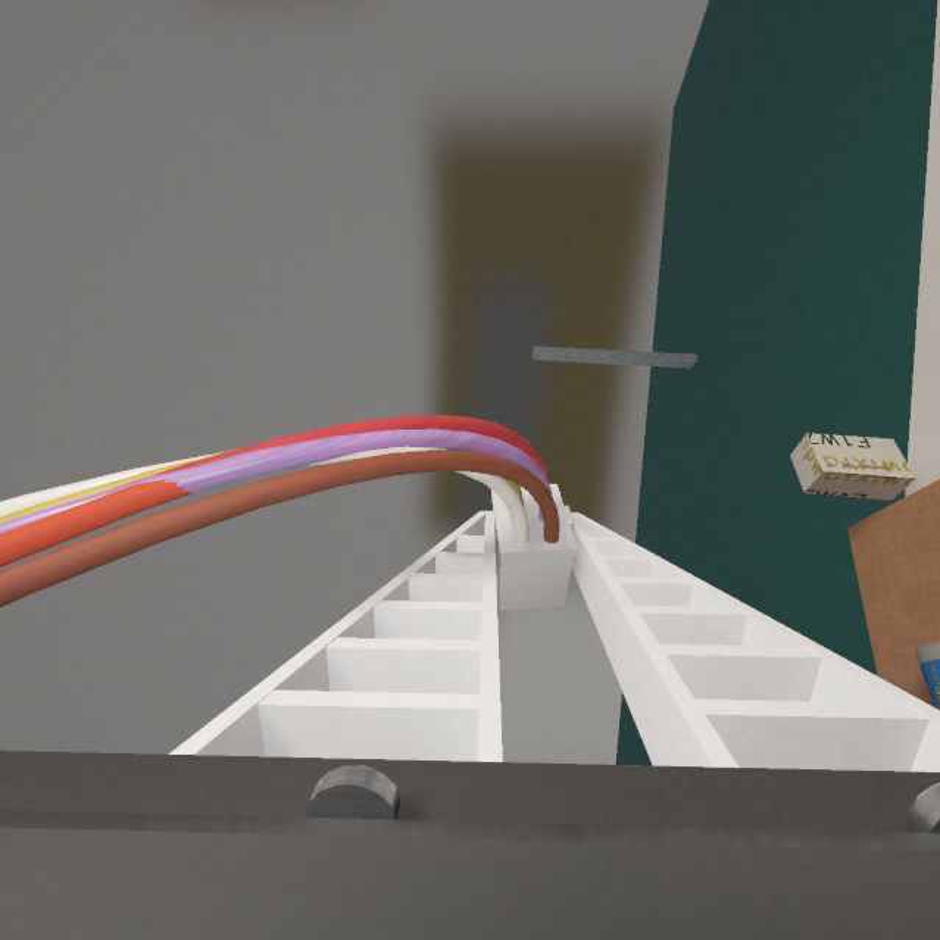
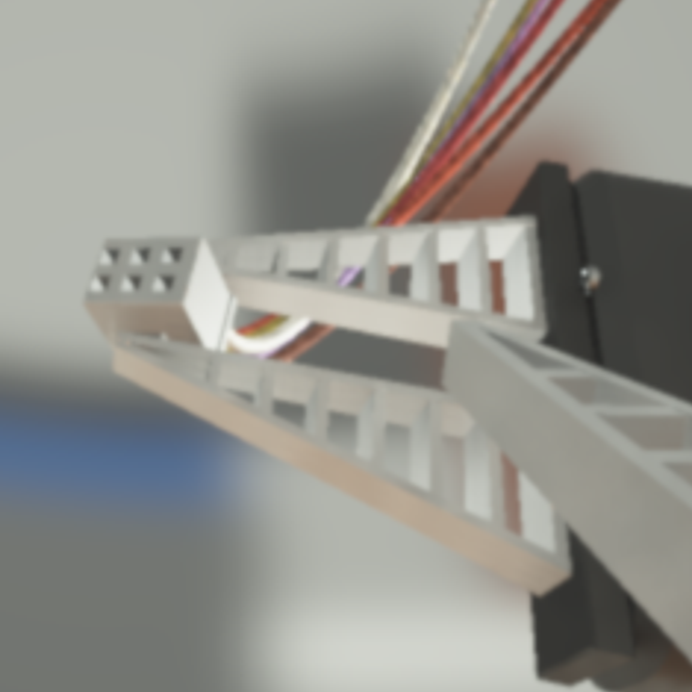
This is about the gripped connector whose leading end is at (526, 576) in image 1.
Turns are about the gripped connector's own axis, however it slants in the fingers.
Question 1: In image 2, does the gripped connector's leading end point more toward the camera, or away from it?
toward
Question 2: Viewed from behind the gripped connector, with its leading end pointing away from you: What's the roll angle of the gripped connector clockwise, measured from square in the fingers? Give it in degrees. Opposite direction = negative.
-5
